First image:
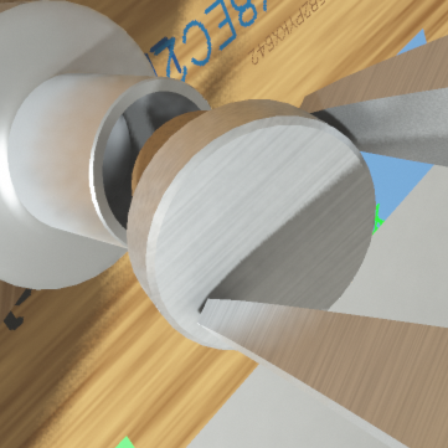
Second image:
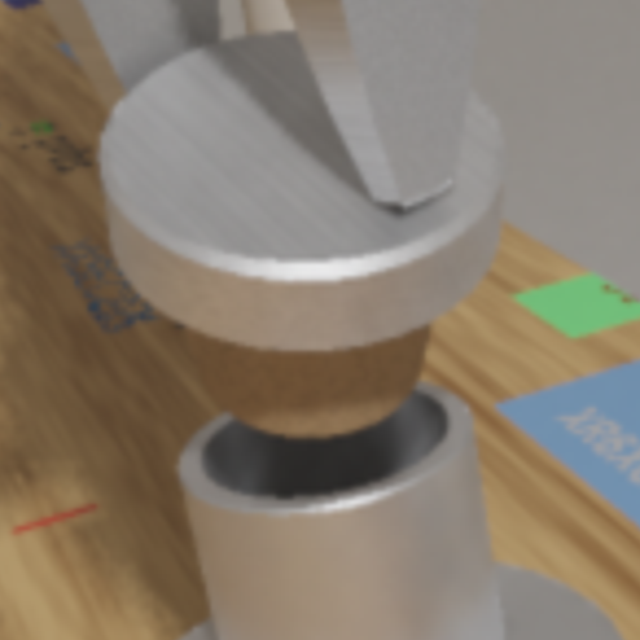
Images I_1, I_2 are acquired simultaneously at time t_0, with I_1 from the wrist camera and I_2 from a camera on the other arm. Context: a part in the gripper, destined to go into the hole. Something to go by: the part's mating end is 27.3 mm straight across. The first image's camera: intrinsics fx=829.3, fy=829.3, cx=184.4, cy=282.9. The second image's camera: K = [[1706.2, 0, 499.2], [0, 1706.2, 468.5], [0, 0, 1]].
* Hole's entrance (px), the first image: (162, 167)
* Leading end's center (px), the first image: (195, 177)
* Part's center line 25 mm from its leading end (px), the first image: (259, 234)
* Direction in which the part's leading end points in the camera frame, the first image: [-0.37, -0.45, 0.81]
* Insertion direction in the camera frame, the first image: [-0.66, -0.21, 0.72]
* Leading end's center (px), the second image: (311, 355)
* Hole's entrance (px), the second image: (325, 437)
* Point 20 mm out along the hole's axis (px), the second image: (292, 267)
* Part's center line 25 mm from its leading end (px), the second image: (305, 165)
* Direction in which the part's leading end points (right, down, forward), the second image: [-0.06, 0.68, 0.73]
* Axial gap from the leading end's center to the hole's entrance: 10.3 mm
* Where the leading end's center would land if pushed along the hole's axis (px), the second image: (327, 441)
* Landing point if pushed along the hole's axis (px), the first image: (158, 170)

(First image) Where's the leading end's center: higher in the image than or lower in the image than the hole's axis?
Lower

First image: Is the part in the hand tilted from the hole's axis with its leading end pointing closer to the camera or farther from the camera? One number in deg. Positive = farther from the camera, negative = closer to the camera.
16

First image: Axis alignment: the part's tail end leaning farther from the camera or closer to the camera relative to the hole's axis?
Closer

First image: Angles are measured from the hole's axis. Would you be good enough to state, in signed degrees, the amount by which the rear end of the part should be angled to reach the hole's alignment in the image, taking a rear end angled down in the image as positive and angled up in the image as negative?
-16°

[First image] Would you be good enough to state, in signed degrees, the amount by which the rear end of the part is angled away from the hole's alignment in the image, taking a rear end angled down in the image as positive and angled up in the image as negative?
+16°

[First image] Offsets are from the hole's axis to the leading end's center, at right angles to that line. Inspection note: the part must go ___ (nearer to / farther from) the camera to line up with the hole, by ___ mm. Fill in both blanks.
Farther from, 0.9 mm

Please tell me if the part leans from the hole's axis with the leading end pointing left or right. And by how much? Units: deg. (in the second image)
Left, 7°

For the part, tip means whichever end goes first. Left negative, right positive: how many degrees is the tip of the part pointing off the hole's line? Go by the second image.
-7°
